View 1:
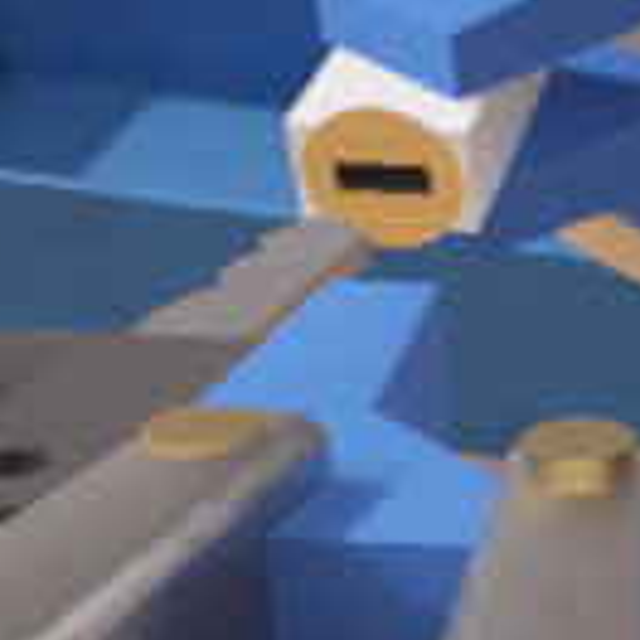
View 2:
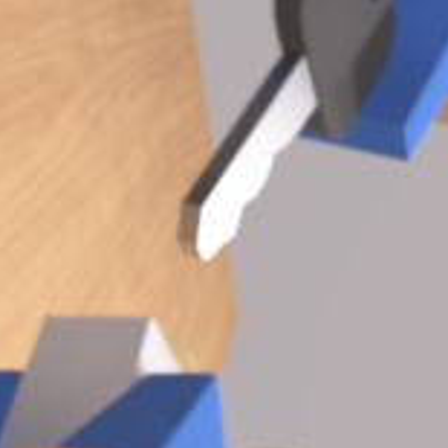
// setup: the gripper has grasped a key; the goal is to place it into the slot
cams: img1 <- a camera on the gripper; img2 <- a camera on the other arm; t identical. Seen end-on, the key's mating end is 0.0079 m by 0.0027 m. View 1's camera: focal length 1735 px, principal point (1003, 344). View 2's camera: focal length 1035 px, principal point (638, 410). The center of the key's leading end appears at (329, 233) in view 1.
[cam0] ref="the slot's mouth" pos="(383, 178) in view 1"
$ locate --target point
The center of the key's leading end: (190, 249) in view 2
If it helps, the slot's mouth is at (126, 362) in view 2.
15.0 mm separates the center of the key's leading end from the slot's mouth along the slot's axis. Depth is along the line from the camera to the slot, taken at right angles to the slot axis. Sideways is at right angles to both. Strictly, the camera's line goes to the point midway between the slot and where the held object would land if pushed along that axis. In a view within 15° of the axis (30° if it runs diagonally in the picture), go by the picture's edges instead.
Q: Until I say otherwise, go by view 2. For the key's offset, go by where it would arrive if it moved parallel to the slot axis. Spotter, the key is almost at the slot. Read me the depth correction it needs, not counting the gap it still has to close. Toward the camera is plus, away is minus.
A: -1.7 mm

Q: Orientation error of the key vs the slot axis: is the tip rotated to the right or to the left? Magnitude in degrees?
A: left, 13°
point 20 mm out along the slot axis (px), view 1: (312, 302)
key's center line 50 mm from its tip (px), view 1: (14, 495)
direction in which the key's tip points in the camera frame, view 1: [-0.04, -0.33, 0.94]
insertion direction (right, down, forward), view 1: [-0.02, -0.56, 0.83]
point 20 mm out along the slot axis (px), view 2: (171, 217)
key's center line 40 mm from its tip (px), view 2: (333, 28)
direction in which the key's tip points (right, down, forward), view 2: [-0.23, 0.81, -0.55]
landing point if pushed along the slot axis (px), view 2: (158, 361)
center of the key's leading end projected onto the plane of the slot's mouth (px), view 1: (382, 144)

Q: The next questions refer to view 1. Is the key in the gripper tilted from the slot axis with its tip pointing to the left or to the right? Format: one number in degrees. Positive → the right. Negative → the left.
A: +8

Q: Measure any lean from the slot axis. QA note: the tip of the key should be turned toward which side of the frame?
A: Left
